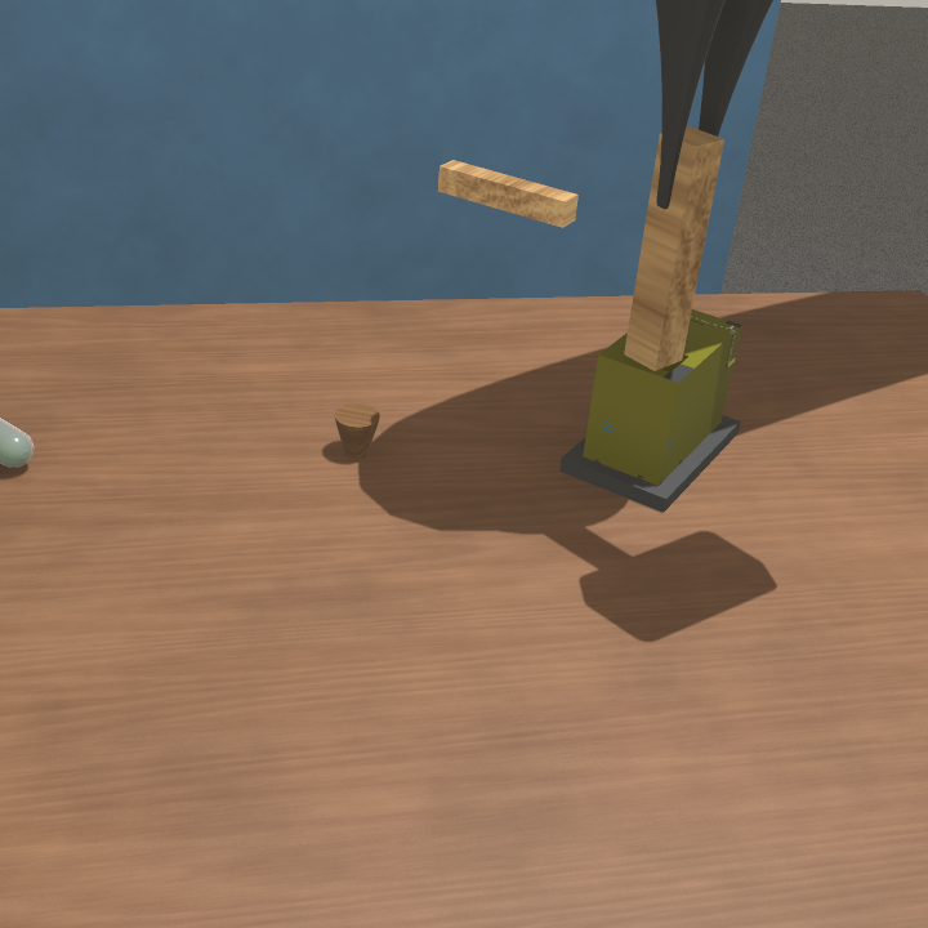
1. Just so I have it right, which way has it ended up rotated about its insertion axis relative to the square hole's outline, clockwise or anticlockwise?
Clockwise
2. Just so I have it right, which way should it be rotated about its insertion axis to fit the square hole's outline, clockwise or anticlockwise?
Anticlockwise
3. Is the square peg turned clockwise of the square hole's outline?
Yes.
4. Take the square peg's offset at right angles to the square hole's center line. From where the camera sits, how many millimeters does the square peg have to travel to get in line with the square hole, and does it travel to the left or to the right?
3 mm, to the right
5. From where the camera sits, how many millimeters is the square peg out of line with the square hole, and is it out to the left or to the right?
3 mm, to the left
